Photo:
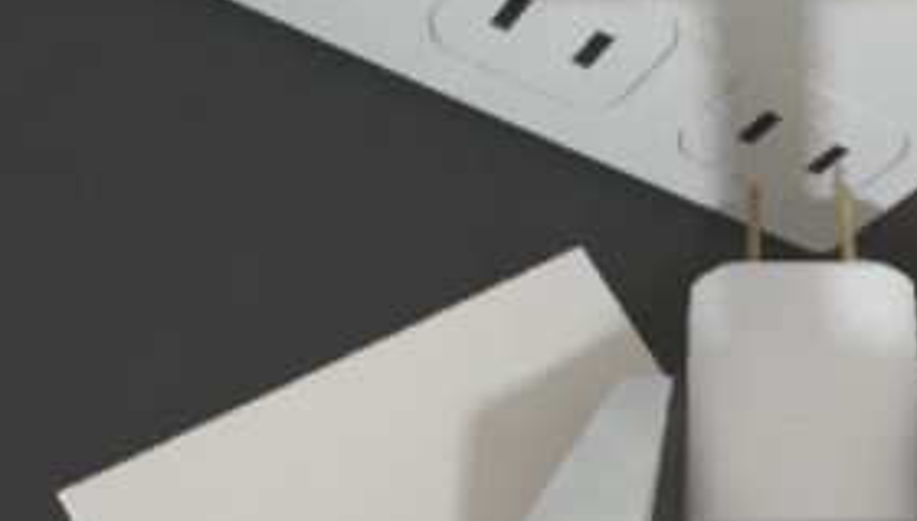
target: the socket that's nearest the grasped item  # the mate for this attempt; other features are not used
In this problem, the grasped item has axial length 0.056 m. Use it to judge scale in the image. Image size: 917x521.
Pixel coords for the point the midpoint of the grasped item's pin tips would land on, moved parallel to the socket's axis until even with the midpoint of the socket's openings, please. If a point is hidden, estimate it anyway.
(798, 140)

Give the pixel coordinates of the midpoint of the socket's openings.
(793, 144)

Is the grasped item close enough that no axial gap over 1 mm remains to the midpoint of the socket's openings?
no

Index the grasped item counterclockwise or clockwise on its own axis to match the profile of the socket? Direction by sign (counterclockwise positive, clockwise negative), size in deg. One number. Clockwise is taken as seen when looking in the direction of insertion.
-37

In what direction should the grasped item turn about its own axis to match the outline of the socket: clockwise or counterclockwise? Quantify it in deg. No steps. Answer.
37° clockwise

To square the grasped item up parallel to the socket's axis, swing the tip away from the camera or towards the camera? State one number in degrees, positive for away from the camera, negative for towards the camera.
0

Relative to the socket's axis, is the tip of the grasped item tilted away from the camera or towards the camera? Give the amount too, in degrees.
0°

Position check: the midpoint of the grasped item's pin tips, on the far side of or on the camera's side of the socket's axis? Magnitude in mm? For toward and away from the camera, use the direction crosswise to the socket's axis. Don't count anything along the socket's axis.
0.9 mm to the camera's side

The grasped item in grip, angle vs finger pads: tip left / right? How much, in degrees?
0°

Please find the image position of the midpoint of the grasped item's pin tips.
(799, 195)

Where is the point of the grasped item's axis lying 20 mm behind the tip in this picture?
(802, 316)
